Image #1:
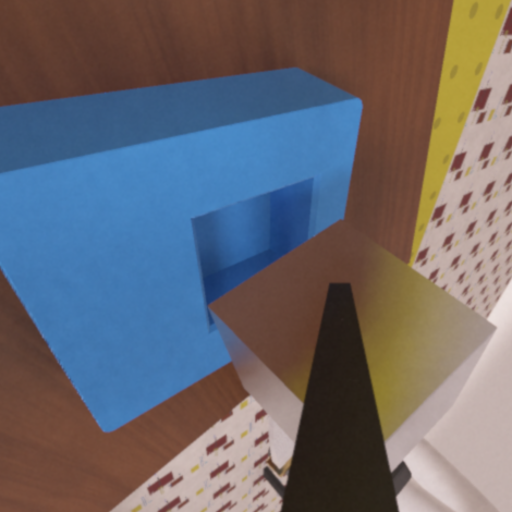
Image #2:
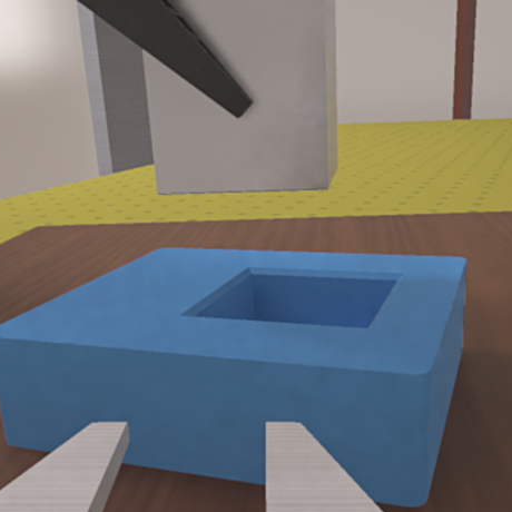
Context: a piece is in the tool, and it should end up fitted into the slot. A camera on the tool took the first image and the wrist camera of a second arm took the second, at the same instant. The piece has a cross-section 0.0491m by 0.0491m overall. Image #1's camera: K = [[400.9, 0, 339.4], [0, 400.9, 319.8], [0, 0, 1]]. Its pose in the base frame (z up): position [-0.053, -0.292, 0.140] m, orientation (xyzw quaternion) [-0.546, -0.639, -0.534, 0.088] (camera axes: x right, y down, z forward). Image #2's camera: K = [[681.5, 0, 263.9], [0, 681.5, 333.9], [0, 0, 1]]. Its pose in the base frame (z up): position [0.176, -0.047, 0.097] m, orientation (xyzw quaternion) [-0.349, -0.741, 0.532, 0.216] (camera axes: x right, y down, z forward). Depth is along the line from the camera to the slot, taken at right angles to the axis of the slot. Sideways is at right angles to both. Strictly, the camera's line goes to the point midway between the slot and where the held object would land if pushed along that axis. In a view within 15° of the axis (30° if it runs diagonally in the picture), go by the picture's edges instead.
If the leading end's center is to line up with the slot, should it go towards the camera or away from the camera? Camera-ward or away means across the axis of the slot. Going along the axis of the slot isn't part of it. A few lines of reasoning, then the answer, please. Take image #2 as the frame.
Image #2: leading end at [255, 180], slot at [300, 292]
Image #1: leading end at [288, 308], slot at [263, 256]
Let g be the gap along the axis, d the offset away from image #2's camera, and s the offset to the right in image #2
s ≈ -12.4 mm
In image #2 it looks 35.9 mm out along the axis: 0.96 g + 0.29 d + 0.01 s = 35.9
In image #1 it looks 17.4 mm out along the axis: 0.78 g - 0.59 d + 0.19 s = 17.4
Solving: g = 34.0 mm, d = 11.5 mm
Answer: towards
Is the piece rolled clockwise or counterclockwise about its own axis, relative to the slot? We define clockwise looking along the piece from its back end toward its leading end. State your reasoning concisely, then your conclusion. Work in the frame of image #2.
Across its leading end, its midline runs from [180, 183] to [333, 178]
Matched to the slot, that would run from [185, 181] to [331, 180]
So it's rolled about 11° counterclockwise
Answer: counterclockwise
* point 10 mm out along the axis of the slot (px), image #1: [278, 269]
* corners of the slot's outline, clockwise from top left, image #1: [196, 221], [317, 179], [306, 279], [212, 328]
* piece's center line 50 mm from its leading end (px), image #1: [399, 409]
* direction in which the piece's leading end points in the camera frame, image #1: [-0.70, -0.59, 0.41]
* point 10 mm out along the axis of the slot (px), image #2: [298, 262]
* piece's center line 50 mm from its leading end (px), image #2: [245, 5]
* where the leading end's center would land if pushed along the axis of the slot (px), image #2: [261, 284]
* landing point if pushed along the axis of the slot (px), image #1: [229, 256]
